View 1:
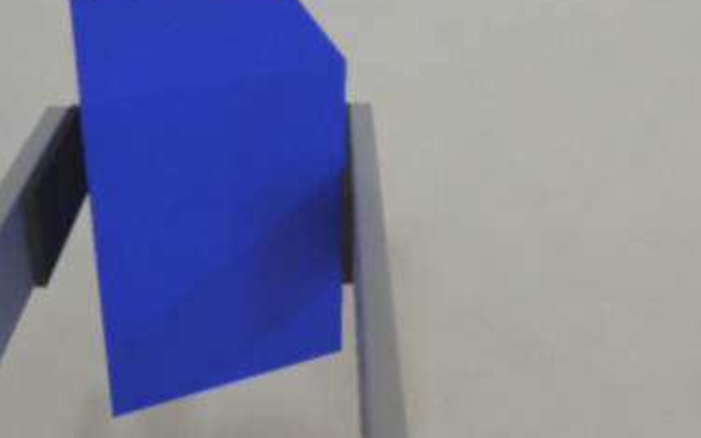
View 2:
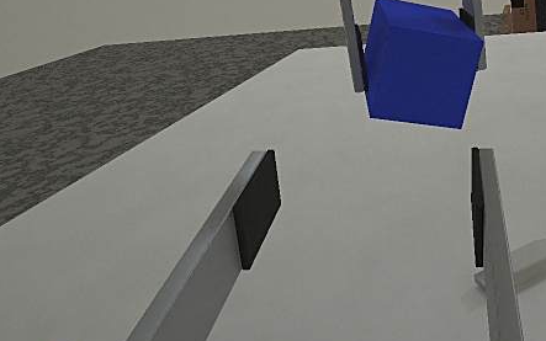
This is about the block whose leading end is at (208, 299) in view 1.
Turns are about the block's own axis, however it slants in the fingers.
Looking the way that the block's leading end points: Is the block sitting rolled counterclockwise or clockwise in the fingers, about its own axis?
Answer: Counterclockwise
